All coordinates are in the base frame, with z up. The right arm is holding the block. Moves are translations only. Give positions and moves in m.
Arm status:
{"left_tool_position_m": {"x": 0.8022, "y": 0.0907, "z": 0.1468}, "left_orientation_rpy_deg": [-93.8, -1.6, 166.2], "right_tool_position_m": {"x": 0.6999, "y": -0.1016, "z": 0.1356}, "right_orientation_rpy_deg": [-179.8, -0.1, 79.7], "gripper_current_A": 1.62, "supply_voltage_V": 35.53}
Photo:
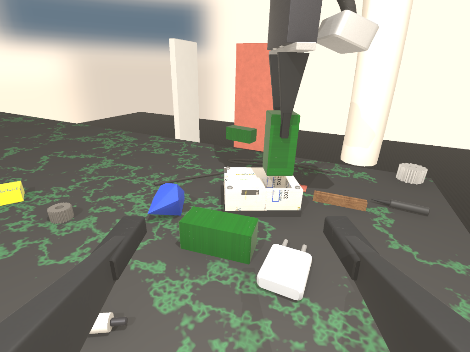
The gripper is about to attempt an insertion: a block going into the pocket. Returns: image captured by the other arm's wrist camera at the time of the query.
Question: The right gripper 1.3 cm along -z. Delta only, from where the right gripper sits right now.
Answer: {"x": 0.0000, "y": 0.0000, "z": -0.0130}
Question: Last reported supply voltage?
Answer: 35.53 V
